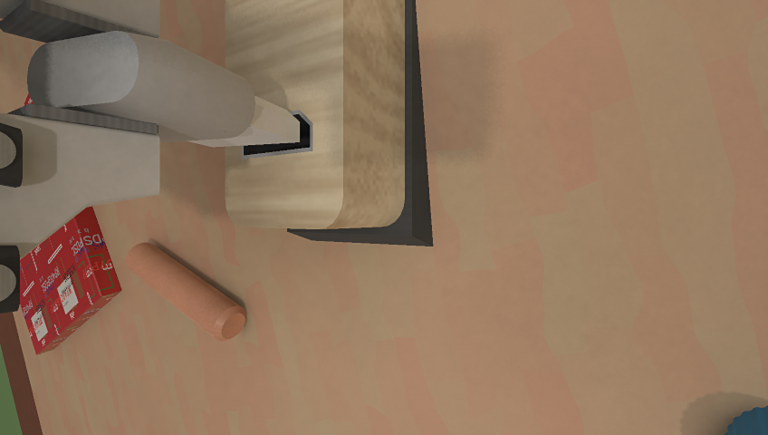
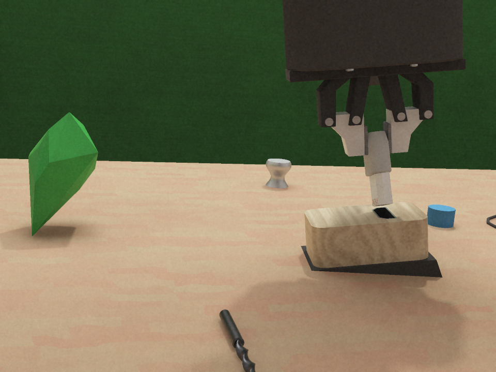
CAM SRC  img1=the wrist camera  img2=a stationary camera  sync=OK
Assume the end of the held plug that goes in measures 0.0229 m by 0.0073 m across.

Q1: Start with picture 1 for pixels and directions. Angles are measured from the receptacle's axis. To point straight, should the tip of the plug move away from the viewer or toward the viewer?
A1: toward
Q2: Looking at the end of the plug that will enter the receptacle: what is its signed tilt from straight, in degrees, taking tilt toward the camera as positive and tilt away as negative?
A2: -16°
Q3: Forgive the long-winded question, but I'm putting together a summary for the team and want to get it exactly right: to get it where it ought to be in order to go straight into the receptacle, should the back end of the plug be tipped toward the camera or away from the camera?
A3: Away
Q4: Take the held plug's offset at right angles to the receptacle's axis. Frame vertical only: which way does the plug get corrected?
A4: Toward the bottom
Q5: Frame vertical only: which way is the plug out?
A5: Toward the top
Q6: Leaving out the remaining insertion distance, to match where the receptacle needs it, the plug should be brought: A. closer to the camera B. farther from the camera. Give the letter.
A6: A
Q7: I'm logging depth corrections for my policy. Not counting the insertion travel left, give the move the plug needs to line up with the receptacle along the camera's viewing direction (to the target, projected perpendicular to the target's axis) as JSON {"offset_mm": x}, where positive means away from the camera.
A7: {"offset_mm": -0.9}
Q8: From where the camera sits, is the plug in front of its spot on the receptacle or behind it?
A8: behind
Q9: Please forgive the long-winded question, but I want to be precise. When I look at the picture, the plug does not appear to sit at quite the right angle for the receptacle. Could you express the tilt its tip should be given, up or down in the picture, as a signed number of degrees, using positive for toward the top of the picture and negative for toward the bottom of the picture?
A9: +5°
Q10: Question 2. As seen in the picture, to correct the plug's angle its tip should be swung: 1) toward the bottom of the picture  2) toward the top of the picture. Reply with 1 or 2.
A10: 2
